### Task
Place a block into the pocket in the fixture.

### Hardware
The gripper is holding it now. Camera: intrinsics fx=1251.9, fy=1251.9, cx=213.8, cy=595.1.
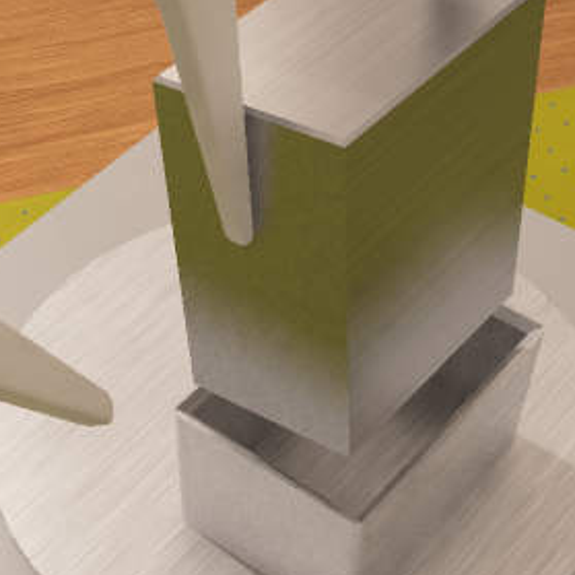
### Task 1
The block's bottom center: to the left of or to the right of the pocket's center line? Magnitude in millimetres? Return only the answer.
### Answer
1.9 mm left

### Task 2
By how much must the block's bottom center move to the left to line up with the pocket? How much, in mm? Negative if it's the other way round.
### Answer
-1.9

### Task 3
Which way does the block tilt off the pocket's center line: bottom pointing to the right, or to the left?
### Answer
right

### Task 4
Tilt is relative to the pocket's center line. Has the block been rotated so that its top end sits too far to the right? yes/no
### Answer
no

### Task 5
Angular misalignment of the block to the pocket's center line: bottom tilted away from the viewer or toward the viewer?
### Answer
toward

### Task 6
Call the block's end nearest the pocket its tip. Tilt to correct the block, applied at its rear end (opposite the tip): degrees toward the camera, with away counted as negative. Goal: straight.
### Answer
5.4°

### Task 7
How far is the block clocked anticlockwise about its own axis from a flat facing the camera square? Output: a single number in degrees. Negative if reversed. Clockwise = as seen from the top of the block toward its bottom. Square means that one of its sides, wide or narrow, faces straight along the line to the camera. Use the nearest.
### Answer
-35.5

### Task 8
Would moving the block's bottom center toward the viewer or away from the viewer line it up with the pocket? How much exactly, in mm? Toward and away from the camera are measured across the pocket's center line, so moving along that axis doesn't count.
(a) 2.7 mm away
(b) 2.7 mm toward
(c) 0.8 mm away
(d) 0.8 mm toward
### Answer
a

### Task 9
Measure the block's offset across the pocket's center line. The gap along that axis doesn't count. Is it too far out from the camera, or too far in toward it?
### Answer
Too far in toward the camera, 2.7 mm.
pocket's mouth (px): (362, 366)
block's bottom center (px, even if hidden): (356, 340)
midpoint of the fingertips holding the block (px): (346, 152)
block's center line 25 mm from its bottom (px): (355, 231)
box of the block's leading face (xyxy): [199, 241, 507, 457]
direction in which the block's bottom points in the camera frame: [0.09, 0.63, 0.77]
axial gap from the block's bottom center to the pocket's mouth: 9.7 mm
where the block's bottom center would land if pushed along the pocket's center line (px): (352, 375)
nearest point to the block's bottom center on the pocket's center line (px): (366, 331)
